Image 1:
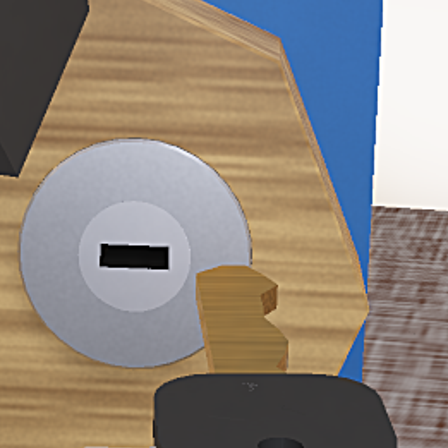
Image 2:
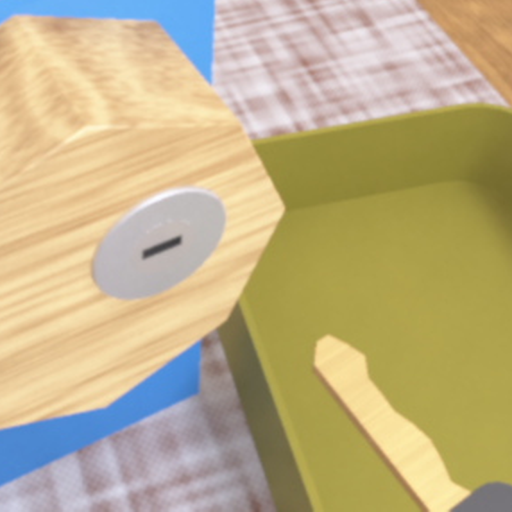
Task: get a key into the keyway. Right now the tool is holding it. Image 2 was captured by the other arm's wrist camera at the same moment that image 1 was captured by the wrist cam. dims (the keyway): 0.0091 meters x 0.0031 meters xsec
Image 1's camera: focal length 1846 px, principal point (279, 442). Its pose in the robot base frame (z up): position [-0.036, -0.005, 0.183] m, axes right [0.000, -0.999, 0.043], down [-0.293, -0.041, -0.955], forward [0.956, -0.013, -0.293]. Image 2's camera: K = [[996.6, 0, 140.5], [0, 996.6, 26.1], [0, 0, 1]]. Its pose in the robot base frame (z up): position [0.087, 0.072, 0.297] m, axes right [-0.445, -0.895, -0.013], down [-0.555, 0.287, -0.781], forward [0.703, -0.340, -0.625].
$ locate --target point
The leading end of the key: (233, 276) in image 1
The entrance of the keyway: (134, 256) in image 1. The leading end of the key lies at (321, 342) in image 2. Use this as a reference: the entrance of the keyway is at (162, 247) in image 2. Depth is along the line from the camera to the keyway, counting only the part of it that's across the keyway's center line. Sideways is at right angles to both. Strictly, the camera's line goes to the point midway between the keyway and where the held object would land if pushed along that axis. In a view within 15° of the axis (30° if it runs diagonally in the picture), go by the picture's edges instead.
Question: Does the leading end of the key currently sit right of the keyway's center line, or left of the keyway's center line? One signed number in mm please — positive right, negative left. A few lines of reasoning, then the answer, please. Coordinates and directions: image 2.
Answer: Tip at (321, 342), keyway at (162, 247)
Gap along the axis ≈ 36.0 mm
Pushed straight in, it lands at (220, 205)
Its miss has a component of 71.9 px right
Scale that way ≈ 4.89 px/mm
Offset = 71.9 / 4.89 = 14.7 mm
Answer: 14.7
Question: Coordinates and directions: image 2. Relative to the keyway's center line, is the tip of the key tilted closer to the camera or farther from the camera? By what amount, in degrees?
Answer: closer, 9 degrees
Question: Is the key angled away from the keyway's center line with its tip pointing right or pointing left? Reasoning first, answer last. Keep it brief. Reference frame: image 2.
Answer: Tip at (321, 342)
30 mm back along its center line: (439, 488)
If it were straight, that would be at (429, 488)
The difference has a component of 9.8 px right
At about 6.21 px/mm, that's 9.8 / 6.21 = 1.6 mm
Its back end leans asin(1.6 / 30) = 3° that way, so its tip points left
Answer: left
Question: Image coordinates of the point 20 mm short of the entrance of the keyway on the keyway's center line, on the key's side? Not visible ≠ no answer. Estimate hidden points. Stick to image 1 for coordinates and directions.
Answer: (122, 289)
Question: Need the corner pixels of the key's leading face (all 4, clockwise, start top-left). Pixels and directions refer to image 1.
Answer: (221, 265), (245, 265), (244, 288), (221, 288)
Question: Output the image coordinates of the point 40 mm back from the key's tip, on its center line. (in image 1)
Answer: (268, 419)
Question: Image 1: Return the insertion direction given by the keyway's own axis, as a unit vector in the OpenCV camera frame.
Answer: [0.00, -0.29, 0.96]
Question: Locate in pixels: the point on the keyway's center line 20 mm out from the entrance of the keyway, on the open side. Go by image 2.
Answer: (210, 321)
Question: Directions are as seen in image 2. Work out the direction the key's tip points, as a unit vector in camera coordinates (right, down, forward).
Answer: [-0.54, -0.61, 0.58]
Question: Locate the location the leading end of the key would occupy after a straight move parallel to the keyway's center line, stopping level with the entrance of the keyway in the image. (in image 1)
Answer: (239, 219)
